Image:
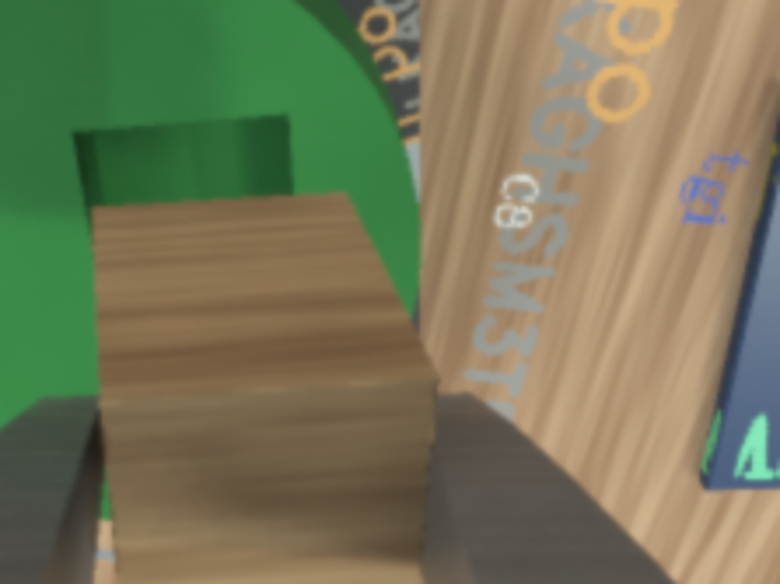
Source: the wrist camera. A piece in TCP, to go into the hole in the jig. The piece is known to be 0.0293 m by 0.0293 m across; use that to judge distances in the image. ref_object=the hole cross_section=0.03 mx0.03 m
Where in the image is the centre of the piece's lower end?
(223, 313)
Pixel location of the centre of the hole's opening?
(191, 223)
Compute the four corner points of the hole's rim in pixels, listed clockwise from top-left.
(71, 131), (288, 113), (301, 308), (105, 322)
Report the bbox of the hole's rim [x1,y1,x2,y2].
[71, 113, 301, 322]
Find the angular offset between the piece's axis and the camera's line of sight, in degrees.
28 deg
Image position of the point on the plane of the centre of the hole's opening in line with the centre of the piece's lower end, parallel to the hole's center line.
(227, 204)
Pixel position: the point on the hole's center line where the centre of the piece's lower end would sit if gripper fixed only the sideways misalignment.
(181, 335)
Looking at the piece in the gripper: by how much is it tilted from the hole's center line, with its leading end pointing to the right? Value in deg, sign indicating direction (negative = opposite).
-7
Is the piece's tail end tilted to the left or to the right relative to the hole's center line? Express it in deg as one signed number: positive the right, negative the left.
+7
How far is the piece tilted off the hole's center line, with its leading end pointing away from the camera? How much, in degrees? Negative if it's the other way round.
+2
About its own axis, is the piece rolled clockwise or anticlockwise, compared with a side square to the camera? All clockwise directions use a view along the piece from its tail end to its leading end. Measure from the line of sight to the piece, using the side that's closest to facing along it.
Clockwise
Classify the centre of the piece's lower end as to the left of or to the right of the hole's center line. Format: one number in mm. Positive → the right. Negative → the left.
+4.9
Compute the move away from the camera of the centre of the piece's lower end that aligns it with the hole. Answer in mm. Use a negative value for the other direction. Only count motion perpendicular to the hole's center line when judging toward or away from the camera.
+3.5
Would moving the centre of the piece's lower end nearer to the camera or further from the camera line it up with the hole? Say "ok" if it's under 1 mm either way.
Further
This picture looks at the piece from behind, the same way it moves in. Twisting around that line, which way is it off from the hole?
Clockwise.
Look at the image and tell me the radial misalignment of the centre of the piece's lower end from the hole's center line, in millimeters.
6.0 mm
